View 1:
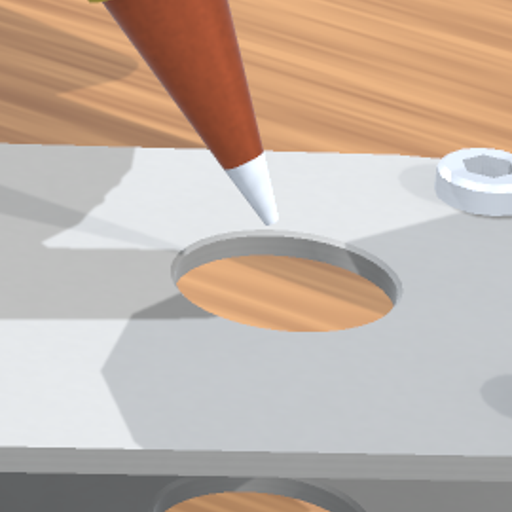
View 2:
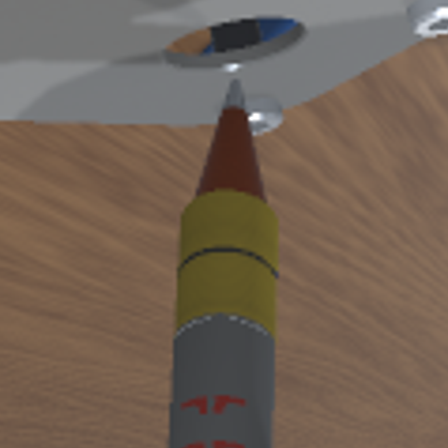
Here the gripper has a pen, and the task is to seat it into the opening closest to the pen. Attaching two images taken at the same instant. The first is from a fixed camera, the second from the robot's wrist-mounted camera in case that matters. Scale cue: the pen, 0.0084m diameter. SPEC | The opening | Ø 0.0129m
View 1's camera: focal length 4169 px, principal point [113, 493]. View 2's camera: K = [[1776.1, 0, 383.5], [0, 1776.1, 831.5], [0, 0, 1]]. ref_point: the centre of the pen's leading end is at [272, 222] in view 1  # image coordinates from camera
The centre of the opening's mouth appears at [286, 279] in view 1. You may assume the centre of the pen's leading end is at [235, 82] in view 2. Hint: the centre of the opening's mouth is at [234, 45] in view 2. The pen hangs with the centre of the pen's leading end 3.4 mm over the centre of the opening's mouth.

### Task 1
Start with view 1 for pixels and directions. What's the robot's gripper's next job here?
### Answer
Tilt the pen's tail end 30 deg right and 11 deg toward the camera, pivoting on its leading end. Then push it straight in.
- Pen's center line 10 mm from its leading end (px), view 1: [199, 64]
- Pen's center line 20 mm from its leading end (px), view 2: [228, 264]
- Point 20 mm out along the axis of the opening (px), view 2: [279, 273]
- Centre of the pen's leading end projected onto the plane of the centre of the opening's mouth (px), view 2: [227, 43]
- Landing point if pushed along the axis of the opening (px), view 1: [266, 275]
